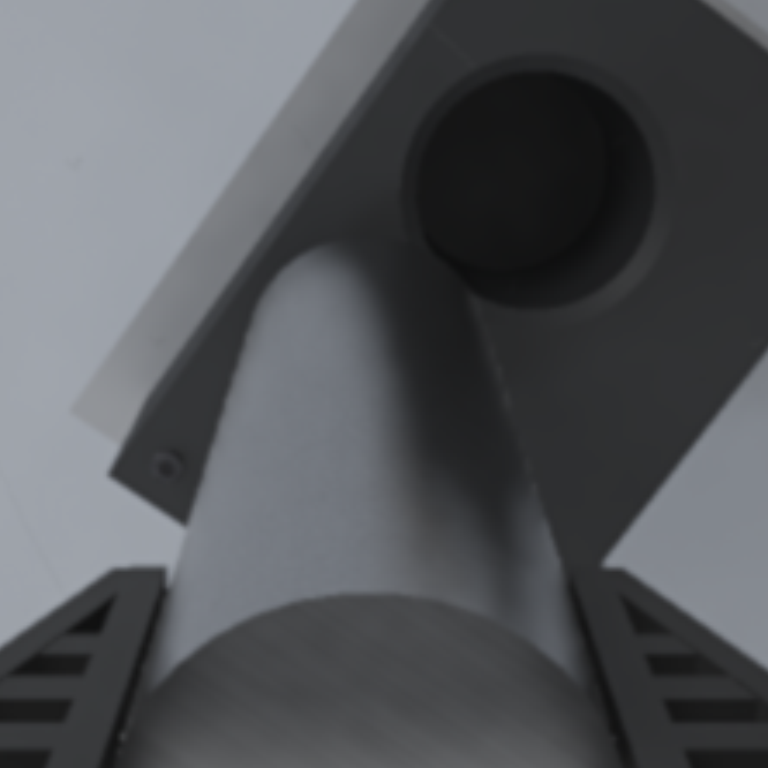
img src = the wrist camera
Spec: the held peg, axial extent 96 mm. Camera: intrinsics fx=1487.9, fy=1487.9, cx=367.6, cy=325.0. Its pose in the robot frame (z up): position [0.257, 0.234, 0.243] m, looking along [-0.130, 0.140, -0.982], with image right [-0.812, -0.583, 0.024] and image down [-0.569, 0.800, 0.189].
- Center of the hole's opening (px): (538, 193)
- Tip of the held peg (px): (368, 355)
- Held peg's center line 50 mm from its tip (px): (368, 515)
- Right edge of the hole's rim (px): (658, 193)
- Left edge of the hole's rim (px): (416, 194)
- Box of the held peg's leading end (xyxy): [247, 236, 489, 469]
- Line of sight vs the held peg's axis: 16°
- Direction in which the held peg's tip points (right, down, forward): [0.00, -0.25, 0.97]
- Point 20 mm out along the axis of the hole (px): (563, 212)

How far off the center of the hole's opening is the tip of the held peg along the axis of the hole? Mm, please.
Unclear when looking along the axis: about 0 to 16 mm. A side view would help.
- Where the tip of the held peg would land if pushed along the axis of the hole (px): (366, 339)

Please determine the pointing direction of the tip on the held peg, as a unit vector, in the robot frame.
[0.02, -0.06, -1.00]

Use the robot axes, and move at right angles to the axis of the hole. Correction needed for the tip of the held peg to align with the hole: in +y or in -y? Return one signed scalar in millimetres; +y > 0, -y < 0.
-27

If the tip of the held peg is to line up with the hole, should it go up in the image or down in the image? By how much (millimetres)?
Up, 18 mm

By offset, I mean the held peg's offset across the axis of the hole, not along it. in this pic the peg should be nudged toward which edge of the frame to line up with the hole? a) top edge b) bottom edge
a

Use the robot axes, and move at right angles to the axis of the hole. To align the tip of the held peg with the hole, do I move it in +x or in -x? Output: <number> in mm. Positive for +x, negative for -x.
-6

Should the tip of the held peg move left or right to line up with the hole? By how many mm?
Right, 21 mm

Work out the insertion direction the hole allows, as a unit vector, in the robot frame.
[0.00, 0.00, -1.00]

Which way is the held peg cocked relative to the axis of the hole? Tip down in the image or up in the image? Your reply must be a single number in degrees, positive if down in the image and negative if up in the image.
-3

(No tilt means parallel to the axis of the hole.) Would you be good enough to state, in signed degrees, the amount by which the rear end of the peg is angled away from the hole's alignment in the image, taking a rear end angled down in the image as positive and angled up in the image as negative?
+3°

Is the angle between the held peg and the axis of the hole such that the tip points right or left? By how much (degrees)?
Right, 1°

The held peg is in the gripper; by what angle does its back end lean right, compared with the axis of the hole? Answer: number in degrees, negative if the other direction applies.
-1
